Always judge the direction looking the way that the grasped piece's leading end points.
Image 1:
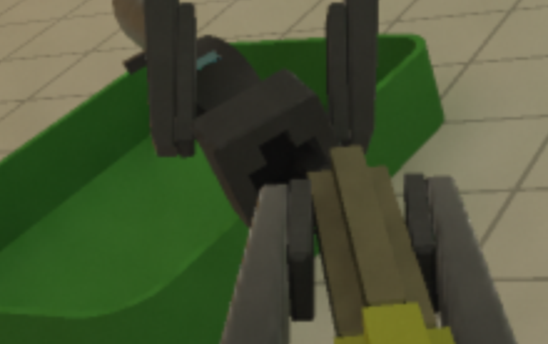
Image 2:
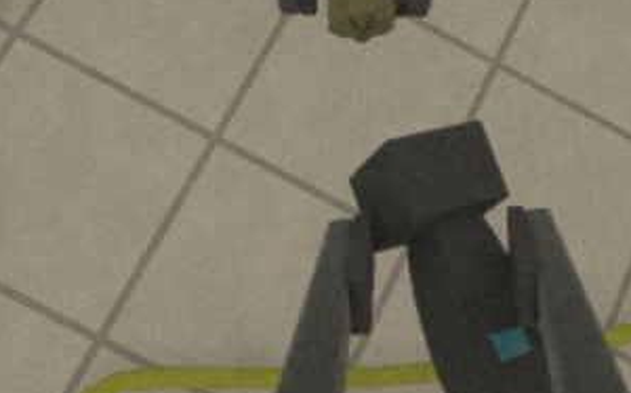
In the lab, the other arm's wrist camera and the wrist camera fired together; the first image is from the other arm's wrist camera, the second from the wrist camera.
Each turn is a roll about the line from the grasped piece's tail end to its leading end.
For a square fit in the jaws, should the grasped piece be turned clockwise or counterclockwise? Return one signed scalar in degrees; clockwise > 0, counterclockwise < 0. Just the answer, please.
-25
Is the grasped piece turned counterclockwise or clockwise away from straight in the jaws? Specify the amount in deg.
Clockwise, 25°
